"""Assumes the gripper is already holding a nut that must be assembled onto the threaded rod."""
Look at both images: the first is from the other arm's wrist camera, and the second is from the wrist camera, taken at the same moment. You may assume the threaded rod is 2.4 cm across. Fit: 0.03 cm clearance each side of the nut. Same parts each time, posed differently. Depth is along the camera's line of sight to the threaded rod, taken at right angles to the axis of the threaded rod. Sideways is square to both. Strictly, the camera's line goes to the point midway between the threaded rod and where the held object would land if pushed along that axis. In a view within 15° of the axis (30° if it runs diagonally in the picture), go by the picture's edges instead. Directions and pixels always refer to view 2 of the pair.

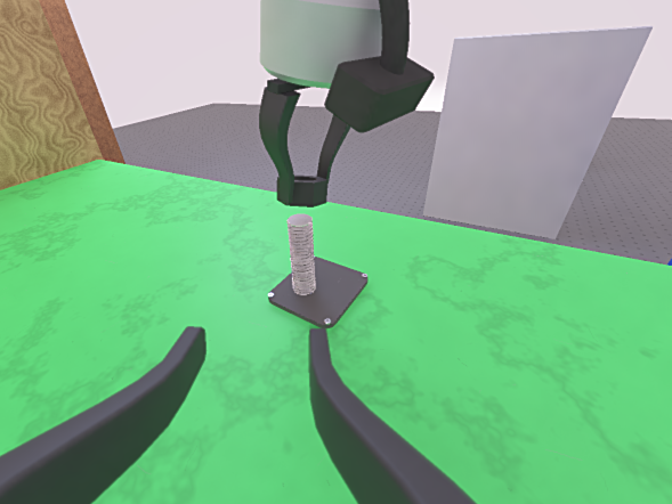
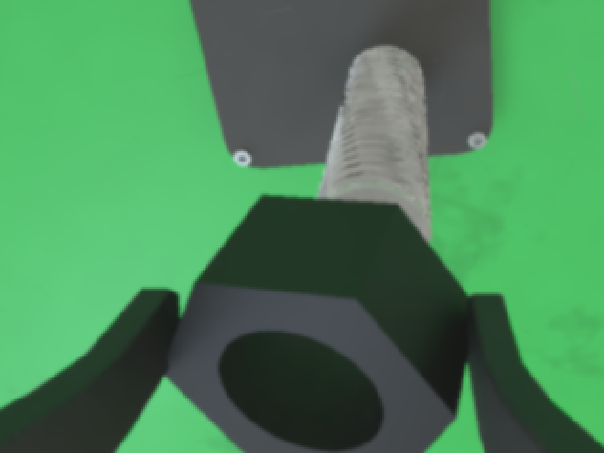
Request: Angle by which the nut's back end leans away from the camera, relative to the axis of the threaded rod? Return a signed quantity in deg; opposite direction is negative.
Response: 5
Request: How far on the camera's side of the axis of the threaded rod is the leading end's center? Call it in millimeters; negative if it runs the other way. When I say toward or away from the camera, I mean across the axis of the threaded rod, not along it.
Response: 0.0
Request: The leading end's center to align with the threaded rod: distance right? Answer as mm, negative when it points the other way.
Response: 3.2
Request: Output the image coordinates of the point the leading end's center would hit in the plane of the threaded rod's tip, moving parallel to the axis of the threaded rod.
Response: [354, 234]

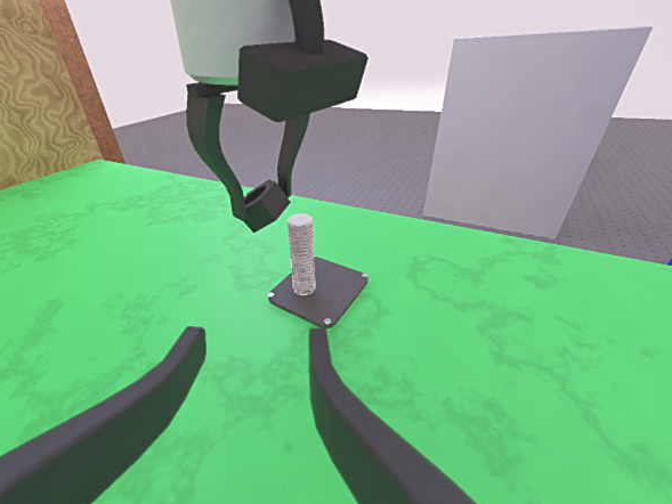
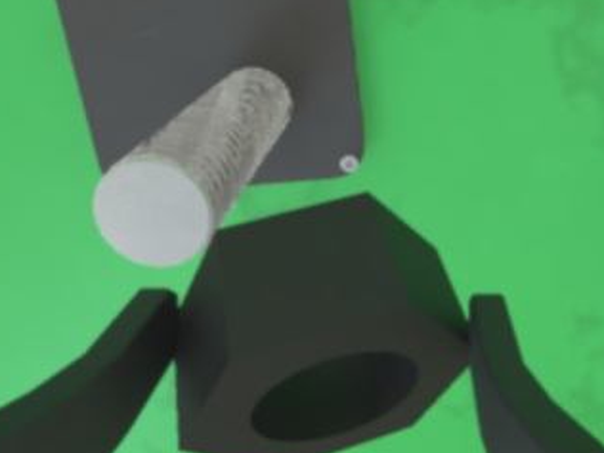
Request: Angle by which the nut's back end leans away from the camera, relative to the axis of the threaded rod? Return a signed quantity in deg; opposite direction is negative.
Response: 12
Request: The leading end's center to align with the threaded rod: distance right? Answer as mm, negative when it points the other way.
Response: -29.8
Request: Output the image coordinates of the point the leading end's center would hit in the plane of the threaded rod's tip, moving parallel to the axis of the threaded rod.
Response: [324, 233]

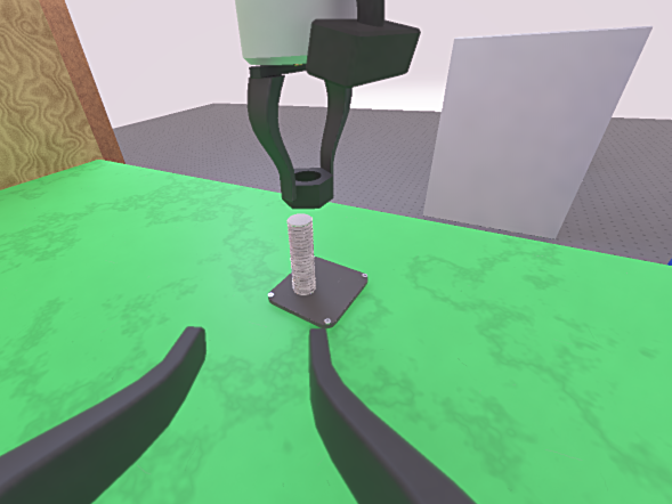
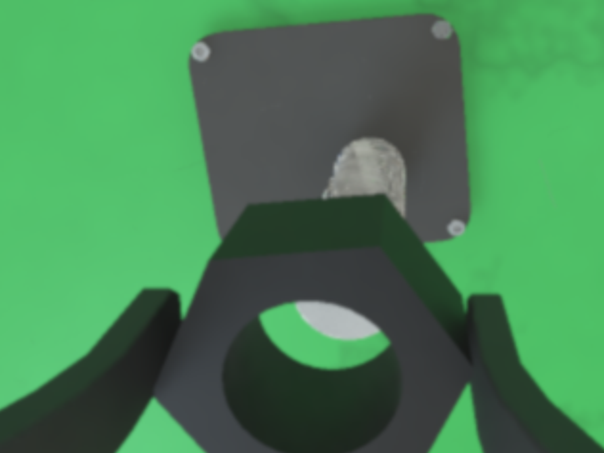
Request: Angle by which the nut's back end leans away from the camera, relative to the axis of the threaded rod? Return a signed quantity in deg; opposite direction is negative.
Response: 0
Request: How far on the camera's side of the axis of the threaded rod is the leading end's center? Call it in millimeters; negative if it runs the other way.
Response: 9.8
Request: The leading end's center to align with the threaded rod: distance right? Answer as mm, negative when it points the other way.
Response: 2.5
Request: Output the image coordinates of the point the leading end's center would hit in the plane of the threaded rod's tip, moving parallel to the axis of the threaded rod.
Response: [344, 247]

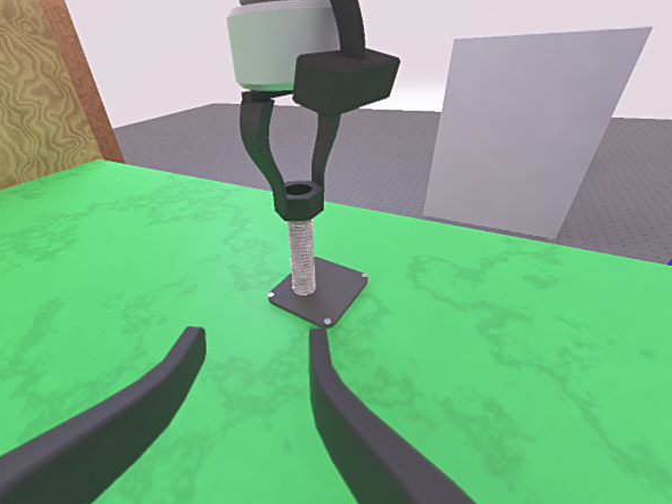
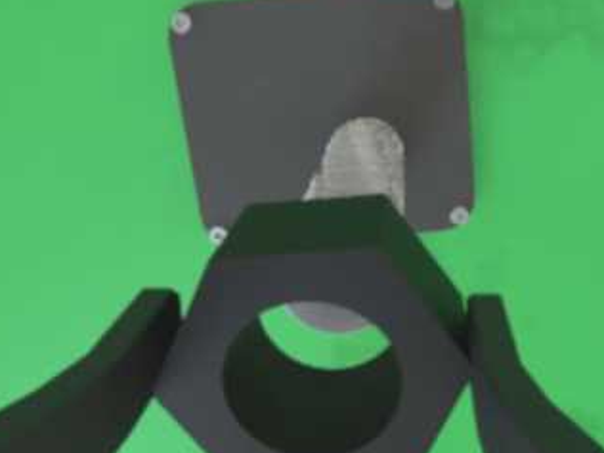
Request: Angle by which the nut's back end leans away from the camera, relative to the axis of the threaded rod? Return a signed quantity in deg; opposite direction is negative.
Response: 0
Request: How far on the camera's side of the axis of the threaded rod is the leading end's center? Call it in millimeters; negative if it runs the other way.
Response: 0.0
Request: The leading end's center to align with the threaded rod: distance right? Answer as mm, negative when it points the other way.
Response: 0.0
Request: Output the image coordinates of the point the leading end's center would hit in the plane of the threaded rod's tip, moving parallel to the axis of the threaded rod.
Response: [336, 280]

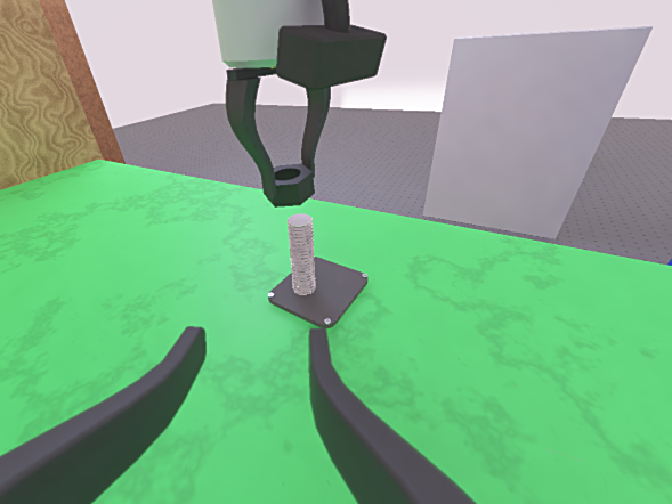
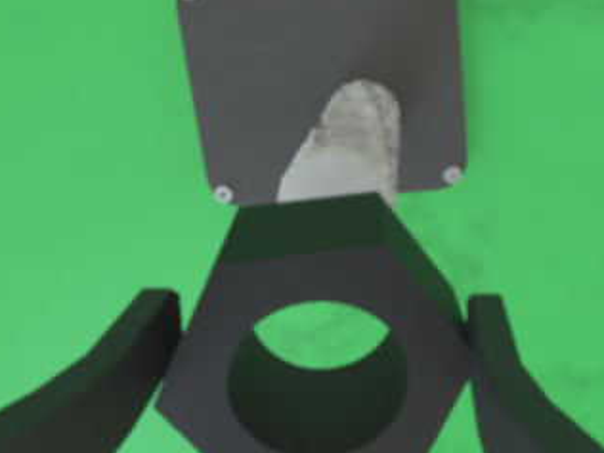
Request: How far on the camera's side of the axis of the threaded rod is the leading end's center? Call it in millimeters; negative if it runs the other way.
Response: -9.0
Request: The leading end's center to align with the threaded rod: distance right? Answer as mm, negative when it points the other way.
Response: -2.8
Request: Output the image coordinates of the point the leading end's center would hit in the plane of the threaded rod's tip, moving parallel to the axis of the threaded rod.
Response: [337, 250]
